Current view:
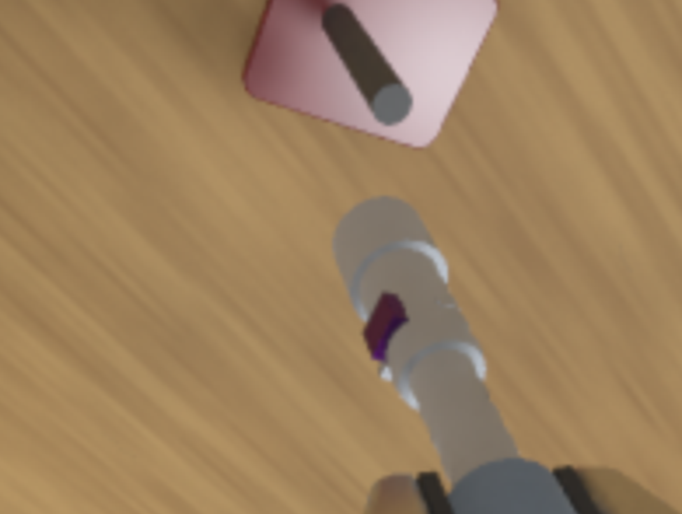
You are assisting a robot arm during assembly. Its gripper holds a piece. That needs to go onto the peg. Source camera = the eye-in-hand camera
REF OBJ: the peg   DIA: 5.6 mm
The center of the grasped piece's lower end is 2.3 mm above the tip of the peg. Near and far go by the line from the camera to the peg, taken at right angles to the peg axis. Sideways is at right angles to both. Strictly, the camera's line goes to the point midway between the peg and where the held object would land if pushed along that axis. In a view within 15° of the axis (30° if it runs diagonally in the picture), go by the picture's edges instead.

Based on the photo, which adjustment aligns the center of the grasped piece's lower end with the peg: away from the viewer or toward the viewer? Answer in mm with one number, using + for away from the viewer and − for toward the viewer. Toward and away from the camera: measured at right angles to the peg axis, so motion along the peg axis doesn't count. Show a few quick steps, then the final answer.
Leading end at [377, 238], peg at [392, 105]
Gap along the axis ≈ 2.3 mm
Pushed straight on, it lands at [374, 232]
Its miss has a component of 98.3 px away from the viewer
Scale that way ≈ 6.3 px/mm
Offset = 98.3 / 6.3 = 15.6 mm
Answer: -15.6
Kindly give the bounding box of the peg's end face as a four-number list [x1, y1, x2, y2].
[372, 84, 412, 125]
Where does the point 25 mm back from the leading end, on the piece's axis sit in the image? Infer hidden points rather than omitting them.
[416, 322]
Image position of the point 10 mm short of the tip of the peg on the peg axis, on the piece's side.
[408, 130]
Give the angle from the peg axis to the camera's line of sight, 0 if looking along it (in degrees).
23°
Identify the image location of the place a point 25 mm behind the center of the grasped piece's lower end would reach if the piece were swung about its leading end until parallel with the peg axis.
[416, 322]
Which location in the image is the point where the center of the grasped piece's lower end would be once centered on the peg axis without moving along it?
[396, 110]
